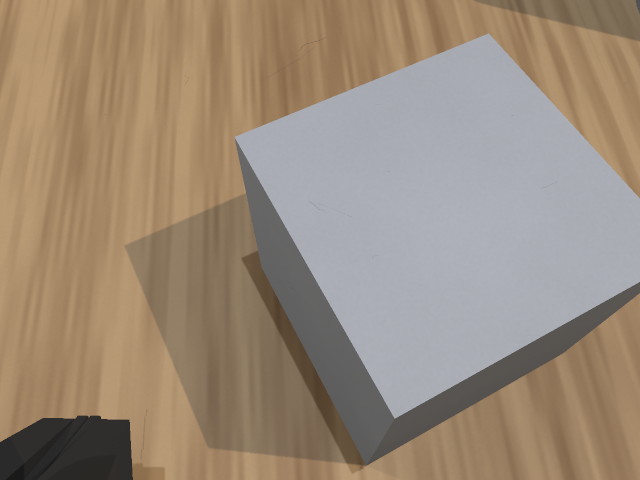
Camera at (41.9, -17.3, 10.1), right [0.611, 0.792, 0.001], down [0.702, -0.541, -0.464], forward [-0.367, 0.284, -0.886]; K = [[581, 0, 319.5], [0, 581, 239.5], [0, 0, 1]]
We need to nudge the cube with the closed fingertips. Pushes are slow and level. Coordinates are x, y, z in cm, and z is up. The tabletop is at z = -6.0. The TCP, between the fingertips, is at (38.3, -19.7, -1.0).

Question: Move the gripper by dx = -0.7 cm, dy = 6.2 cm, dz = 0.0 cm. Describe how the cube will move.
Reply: It slides, and turns clockwise by about 10° (seen from above).

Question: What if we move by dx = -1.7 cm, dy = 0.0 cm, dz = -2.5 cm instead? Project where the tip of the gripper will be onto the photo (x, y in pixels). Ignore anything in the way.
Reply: (95, 409)

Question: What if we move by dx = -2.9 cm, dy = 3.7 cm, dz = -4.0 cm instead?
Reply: (214, 302)

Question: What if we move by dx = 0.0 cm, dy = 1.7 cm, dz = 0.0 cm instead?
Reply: (173, 399)
